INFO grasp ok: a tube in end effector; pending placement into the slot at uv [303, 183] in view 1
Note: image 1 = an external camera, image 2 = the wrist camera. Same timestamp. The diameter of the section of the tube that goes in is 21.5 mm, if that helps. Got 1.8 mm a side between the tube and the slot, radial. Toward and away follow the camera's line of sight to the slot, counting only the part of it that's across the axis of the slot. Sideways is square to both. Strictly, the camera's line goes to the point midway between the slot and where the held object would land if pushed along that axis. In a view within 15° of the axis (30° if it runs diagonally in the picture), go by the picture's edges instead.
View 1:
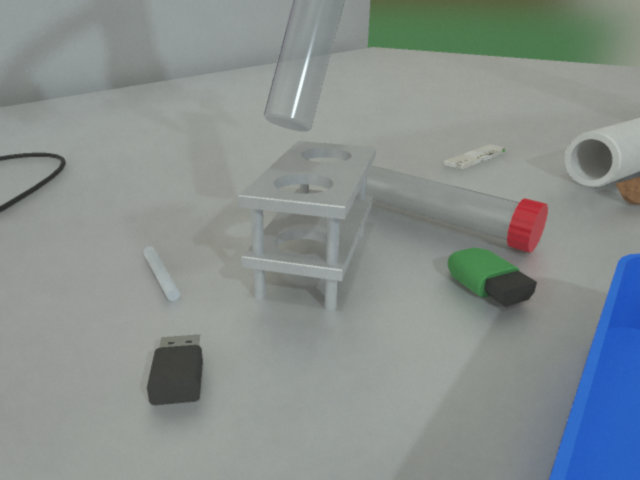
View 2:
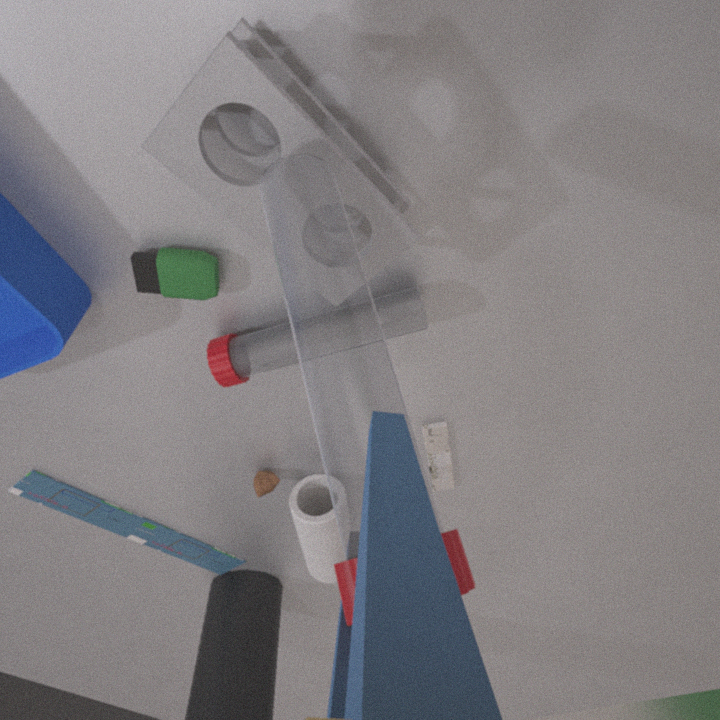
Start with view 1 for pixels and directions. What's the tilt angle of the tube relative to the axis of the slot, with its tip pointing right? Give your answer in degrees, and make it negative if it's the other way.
-15
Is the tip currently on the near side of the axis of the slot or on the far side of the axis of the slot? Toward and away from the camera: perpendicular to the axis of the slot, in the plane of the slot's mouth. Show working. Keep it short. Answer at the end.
View 1: tip at (287, 124), slot at (303, 183)
View 2: tip at (296, 181), slot at (240, 146)
Let g be the gap along the axis, d the offset away from view 1's camera, and s the offset to the right in view 1
s ≈ -6.9 mm
In view 1 it looks 25.1 mm out along the axis: 0.94 g + 0.34 d + 0.01 s = 25.1
In view 2 it looks 17.0 mm across the axis (right is positive): 1.0 d = 17.0
Solving: g = 20.6 mm, d = 17.0 mm
=> far side
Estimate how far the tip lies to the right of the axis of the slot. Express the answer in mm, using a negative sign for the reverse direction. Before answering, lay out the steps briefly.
Tip at (287, 124), slot at (303, 183)
Gap along the axis ≈ 20.6 mm
Pushed straight in, it lands at (287, 170)
Its miss has a component of 15.9 px left
Scale that way ≈ 2.3 px/mm
Offset = 15.9 / 2.3 = 6.9 mm
=> -6.9
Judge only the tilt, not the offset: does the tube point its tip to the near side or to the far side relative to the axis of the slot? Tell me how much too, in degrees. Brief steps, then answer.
If it were straight, the tube would be seen about 77° from end-on
It's seen about 101° from end-on
Its tail end leans 101 - 77 = 24° to the far side, so its tip points to the near side
=> near side, 24°
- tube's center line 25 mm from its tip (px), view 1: (301, 67)
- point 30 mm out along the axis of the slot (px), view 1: (303, 110)
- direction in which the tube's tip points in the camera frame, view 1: [-0.25, 0.97, 0.01]
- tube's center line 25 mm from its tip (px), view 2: (316, 253)
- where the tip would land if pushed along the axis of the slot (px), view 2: (300, 155)
